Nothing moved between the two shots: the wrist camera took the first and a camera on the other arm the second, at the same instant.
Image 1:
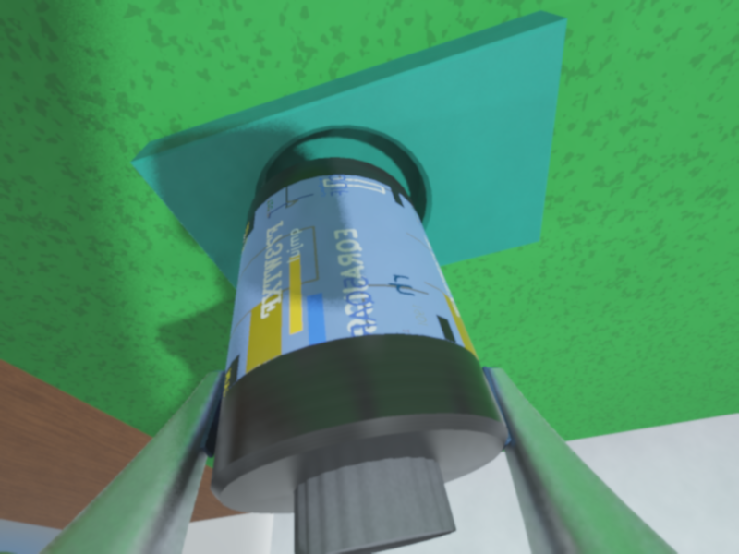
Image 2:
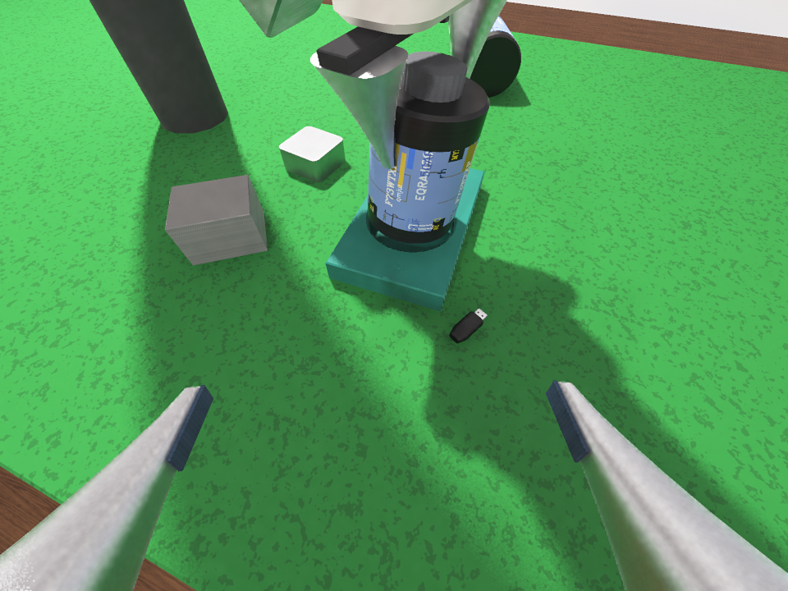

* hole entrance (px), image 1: (345,214)
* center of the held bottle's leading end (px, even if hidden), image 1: (333,231)
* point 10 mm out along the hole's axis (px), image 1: (346,229)
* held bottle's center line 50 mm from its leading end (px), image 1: (348,337)
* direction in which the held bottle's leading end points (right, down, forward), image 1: [-0.16, -0.73, 0.66]
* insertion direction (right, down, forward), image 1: [-0.09, -0.70, 0.71]
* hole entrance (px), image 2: (411,218)
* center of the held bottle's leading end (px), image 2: (410,214)
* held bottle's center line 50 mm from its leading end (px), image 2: (420,153)
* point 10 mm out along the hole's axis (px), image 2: (411,208)
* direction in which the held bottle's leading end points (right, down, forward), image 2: [-0.09, 0.59, 0.81]
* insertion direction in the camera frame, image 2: [-0.01, 0.56, 0.83]
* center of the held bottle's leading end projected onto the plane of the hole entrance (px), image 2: (409,223)
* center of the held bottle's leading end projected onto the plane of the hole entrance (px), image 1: (333,219)
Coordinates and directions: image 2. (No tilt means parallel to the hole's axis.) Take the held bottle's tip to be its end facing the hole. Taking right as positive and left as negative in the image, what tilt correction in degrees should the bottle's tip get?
5°
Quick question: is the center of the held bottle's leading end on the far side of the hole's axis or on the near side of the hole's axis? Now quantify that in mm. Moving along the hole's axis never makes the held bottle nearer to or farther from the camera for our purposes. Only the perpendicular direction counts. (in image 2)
near side, 6 mm
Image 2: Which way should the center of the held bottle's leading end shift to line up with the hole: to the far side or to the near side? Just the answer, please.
far side
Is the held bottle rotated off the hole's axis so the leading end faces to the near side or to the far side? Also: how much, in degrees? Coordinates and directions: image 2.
near side, 2°
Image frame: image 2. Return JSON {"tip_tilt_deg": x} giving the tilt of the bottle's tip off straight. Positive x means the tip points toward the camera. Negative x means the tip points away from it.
{"tip_tilt_deg": 2}
